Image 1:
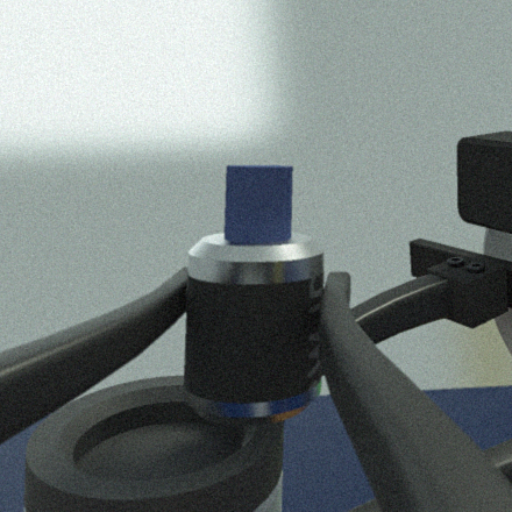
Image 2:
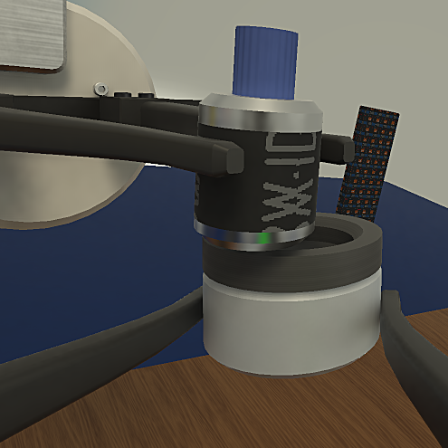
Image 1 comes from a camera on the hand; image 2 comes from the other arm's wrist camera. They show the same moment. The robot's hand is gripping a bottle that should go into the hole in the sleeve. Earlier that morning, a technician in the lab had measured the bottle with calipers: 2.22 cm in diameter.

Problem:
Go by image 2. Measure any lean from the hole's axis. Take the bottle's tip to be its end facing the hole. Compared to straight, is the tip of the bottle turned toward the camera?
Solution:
No
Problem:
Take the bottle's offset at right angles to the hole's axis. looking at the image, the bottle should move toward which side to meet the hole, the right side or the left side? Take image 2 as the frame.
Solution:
the right side
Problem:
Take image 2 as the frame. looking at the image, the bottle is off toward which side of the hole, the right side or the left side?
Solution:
the left side
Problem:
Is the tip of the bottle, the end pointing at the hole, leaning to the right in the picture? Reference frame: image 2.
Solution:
No
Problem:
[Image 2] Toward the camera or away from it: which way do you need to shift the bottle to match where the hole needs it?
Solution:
Away
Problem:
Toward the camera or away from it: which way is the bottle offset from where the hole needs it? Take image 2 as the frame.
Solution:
Toward
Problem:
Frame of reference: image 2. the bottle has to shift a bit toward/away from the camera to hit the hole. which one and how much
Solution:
away, 11.6 mm
